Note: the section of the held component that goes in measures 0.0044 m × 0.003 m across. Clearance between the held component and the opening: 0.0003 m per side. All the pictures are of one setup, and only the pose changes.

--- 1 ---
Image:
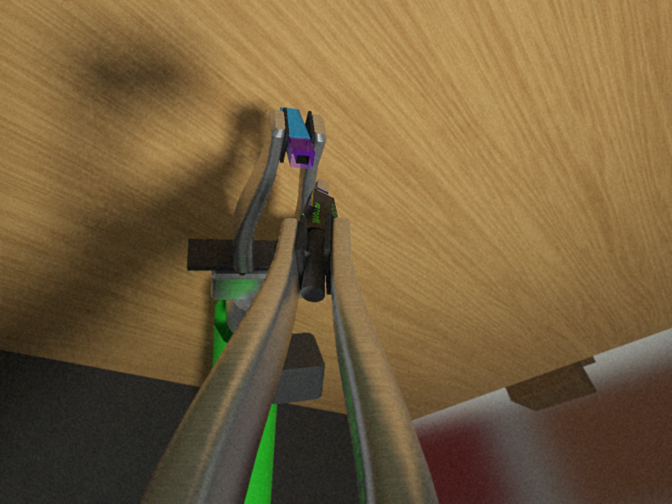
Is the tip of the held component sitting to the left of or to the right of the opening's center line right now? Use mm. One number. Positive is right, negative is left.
4

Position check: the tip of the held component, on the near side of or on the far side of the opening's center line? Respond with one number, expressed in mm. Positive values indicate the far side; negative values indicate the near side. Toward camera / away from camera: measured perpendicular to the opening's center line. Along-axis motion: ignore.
4

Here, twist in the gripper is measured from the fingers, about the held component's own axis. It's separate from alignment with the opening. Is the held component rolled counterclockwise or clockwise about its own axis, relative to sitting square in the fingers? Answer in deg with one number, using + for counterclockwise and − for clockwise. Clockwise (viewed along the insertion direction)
-30

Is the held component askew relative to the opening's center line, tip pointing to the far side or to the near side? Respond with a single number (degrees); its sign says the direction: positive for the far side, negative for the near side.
6

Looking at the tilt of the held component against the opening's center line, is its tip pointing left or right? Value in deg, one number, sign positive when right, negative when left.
12
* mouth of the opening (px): (302, 159)

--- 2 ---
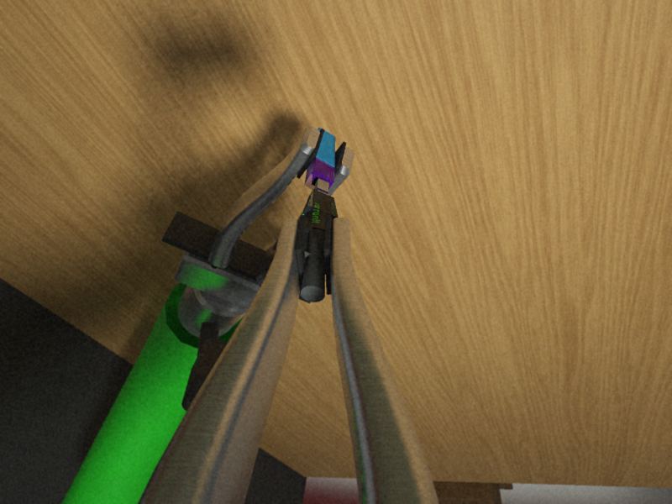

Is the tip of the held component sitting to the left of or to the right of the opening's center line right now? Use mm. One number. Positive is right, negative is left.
1

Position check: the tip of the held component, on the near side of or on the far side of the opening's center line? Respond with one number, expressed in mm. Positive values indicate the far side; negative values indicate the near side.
-2

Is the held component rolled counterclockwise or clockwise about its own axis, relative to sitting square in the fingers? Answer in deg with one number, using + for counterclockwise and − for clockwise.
-28

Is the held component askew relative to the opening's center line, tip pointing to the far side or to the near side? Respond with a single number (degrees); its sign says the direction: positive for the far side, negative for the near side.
0

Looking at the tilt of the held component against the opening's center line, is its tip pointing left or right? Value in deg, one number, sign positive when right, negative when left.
0
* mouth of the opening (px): (319, 183)
